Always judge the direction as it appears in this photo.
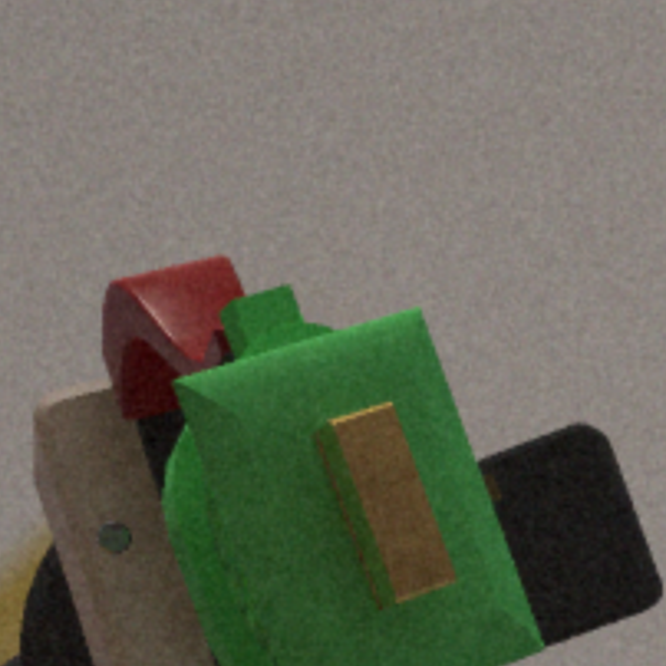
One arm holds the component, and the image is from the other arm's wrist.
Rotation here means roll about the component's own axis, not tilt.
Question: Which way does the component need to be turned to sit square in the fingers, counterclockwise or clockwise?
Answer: clockwise

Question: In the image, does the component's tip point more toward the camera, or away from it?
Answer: toward
